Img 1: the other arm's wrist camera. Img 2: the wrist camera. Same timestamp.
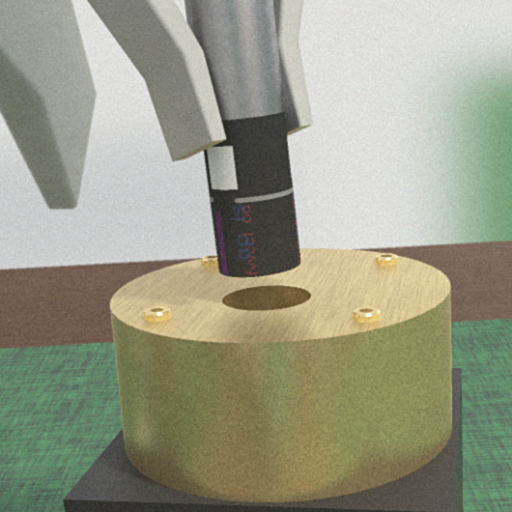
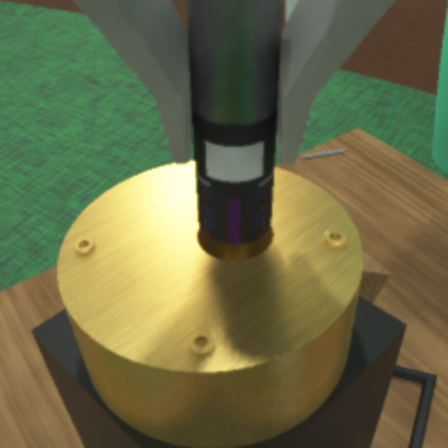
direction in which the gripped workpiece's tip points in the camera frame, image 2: [0.00, 0.75, 0.66]
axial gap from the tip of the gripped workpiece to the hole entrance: 0.007 m
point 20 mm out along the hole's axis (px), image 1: (262, 220)
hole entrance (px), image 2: (235, 234)

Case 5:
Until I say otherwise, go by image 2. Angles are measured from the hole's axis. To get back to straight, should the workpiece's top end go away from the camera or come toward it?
Away
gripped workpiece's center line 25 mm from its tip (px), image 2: (234, 146)
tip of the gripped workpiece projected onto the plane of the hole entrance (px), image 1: (262, 296)

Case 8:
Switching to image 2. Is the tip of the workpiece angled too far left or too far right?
Too far left

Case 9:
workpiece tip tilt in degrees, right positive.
-2

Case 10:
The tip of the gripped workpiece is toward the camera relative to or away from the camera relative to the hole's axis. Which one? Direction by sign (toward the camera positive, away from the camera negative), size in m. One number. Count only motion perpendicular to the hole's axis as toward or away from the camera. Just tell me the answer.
+0.002

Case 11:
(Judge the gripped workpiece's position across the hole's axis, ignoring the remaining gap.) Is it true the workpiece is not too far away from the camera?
Yes
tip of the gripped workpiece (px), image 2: (234, 219)
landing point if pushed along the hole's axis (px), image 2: (235, 238)
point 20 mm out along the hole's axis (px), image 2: (232, 178)
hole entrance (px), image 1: (266, 297)
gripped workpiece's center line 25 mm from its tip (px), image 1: (248, 170)
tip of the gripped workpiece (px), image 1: (260, 267)

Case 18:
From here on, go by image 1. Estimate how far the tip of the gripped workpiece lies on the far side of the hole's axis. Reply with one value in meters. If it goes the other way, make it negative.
+0.002
